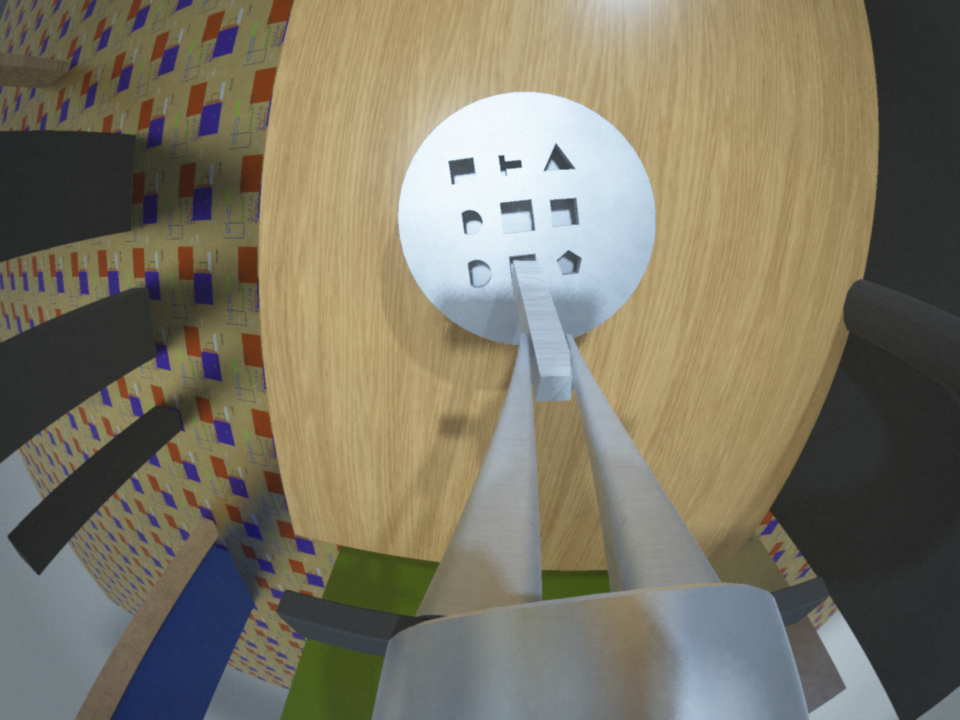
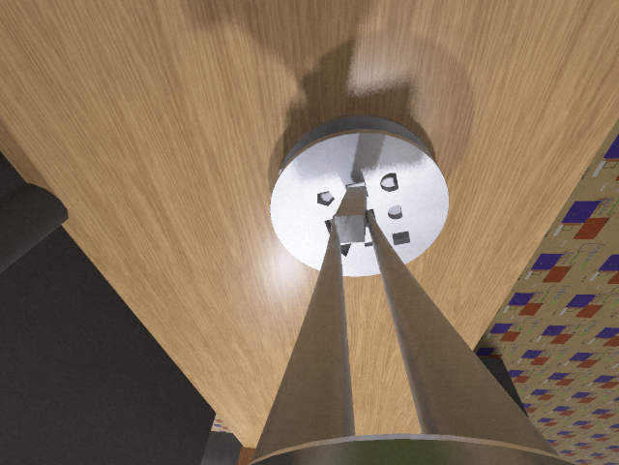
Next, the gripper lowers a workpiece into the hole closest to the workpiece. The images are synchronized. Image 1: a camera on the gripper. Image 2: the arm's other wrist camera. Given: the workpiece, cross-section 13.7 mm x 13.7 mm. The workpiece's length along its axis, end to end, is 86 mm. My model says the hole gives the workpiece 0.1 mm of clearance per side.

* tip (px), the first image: [524, 271]
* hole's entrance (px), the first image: [523, 268]
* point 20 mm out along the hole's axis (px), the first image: [527, 273]
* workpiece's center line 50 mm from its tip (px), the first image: [540, 328]
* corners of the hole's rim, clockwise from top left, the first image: [510, 257], [534, 254], [537, 278], [512, 281]
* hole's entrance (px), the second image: [357, 190]
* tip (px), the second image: [357, 195]
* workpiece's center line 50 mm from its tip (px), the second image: [353, 211]
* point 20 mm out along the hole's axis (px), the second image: [358, 204]
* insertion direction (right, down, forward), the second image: [0.10, -0.64, 0.76]
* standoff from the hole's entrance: 8.1 mm
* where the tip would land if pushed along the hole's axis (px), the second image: [357, 189]
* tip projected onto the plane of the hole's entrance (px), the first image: [523, 269]
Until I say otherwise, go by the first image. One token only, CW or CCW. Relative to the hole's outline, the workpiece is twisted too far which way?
CW
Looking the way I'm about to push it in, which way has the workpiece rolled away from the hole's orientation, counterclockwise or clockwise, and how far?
Clockwise, 9°.
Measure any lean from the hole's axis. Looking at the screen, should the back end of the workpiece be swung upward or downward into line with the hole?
upward
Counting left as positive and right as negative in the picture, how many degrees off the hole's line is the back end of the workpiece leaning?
-3°
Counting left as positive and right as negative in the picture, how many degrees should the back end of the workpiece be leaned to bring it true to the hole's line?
3°
